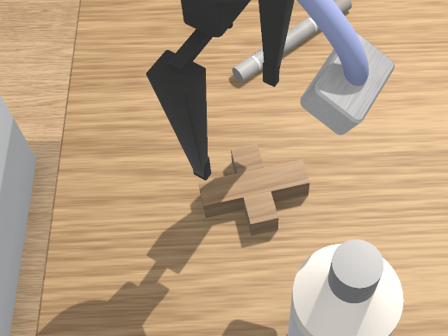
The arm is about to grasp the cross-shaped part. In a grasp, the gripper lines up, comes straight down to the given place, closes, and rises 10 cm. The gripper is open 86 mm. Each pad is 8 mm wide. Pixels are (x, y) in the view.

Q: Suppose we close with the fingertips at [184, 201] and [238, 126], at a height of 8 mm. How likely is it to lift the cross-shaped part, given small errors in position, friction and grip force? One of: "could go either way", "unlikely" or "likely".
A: unlikely
